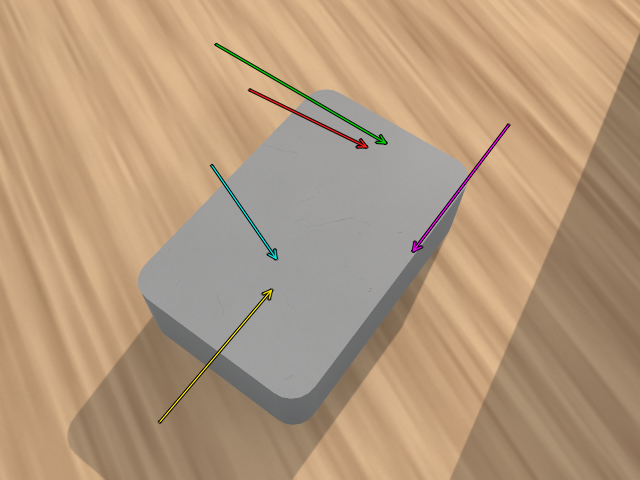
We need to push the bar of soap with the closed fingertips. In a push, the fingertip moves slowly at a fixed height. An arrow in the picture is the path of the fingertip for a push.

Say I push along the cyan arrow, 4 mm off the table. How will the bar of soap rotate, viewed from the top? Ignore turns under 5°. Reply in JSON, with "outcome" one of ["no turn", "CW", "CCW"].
{"outcome": "CCW"}
